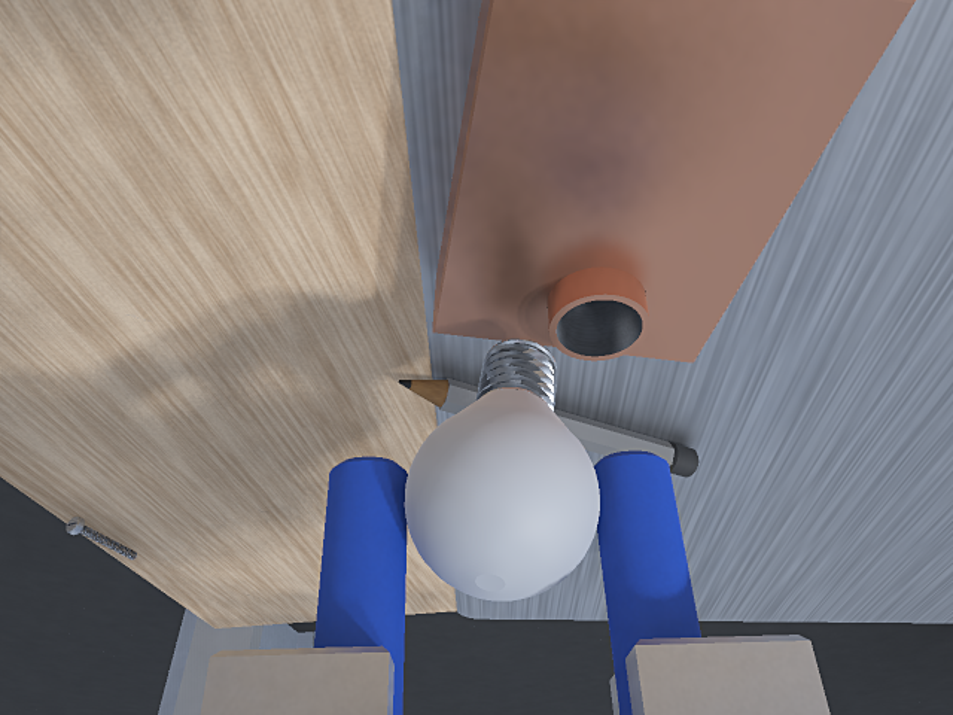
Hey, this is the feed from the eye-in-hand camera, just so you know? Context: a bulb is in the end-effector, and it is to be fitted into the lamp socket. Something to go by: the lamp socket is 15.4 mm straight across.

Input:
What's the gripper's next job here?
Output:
Tilt the bulb's back end 5.4° right and 11.1° to the far side, pivoting on its leading end. Move the bulb 14.7 mm right and 5.4 mm to the near side. Then slide it straight in.
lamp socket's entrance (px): (599, 329)
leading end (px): (520, 365)
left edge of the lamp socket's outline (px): (556, 332)
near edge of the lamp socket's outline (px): (599, 300)
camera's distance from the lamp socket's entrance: 13.8 cm
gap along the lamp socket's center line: 2.8 mm
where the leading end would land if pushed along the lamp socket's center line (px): (520, 354)
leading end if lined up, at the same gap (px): (600, 341)
